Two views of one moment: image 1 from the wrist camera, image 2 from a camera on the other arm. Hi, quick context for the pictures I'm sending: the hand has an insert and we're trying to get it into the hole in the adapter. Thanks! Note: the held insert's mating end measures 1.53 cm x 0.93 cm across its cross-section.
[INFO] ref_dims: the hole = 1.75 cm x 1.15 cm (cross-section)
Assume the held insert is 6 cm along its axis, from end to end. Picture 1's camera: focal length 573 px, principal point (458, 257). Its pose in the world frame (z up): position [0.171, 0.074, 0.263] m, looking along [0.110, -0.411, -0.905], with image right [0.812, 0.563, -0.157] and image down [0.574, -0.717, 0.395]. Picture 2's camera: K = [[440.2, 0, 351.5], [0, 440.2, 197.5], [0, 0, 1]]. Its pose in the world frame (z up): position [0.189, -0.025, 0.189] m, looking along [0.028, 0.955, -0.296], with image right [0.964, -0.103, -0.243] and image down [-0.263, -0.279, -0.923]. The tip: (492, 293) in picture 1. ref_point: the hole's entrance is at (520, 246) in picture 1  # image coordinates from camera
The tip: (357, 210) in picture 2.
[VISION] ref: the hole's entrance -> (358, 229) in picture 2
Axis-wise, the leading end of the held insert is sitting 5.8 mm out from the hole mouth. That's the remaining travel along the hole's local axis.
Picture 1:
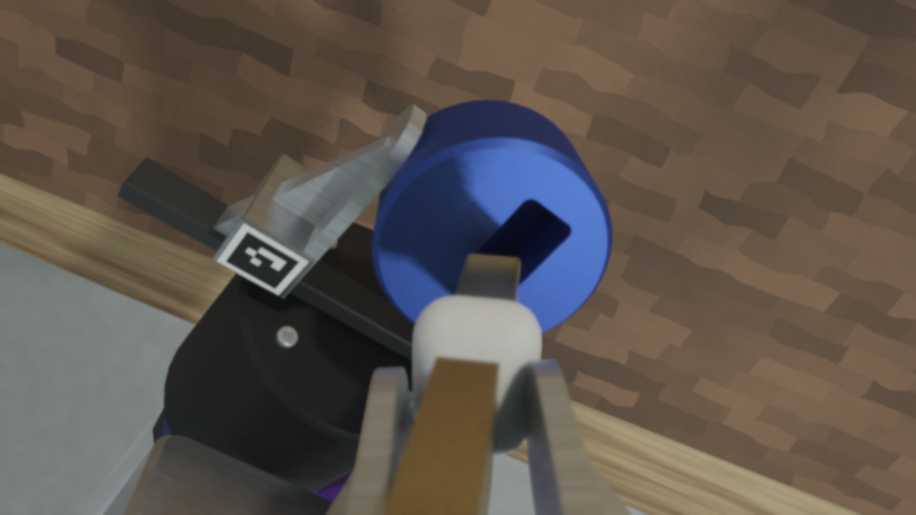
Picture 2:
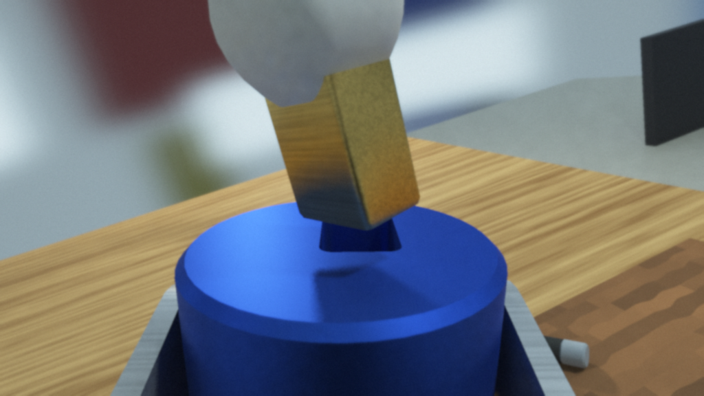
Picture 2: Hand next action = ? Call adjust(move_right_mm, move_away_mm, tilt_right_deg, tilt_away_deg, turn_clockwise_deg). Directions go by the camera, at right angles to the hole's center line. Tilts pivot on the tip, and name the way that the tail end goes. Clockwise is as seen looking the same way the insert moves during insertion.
adjust(0.1, 8.4, 14, 0, 38)
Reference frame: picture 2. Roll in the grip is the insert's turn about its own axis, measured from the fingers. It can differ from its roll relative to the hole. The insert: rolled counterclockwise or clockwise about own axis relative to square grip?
clockwise
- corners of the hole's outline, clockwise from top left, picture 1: (529, 195), (576, 230), (512, 292), (466, 262)
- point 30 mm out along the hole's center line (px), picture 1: (550, 355)
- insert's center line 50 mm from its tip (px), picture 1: (447, 507)
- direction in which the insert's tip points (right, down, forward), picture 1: [0.14, -0.38, 0.91]
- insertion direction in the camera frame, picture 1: [-0.05, -0.52, 0.85]
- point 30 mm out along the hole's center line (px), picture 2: (359, 19)
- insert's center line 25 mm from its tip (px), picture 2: (305, 11)
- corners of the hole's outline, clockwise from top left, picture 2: (323, 211), (389, 211), (403, 251), (318, 252)
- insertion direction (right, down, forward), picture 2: [0.00, 0.96, 0.28]
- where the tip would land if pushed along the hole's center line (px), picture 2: (357, 251)
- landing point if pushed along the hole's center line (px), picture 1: (489, 275)
